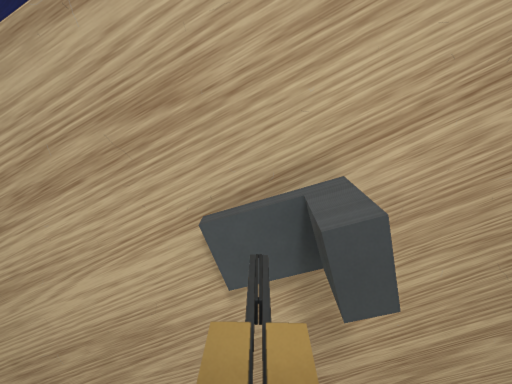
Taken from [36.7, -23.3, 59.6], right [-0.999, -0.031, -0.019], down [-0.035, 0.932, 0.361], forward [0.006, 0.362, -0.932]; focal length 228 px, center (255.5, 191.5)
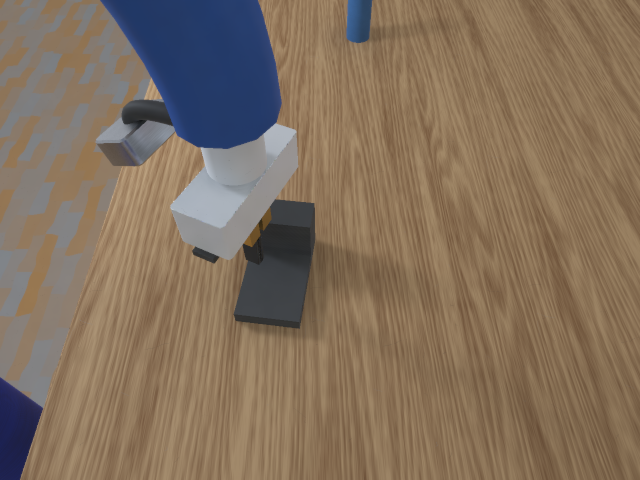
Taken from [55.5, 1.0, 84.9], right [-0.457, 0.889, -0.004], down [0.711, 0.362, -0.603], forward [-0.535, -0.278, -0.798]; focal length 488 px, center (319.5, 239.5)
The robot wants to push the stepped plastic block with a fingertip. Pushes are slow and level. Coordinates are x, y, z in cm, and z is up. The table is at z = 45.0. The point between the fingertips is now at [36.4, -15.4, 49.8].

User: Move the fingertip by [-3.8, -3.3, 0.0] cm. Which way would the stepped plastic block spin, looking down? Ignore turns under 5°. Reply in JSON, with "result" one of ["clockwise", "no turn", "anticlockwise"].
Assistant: {"result": "clockwise"}

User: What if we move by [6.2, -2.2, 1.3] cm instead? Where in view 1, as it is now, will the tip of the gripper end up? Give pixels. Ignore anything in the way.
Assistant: [117, 238]

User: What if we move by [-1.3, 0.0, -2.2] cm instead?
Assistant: [280, 241]
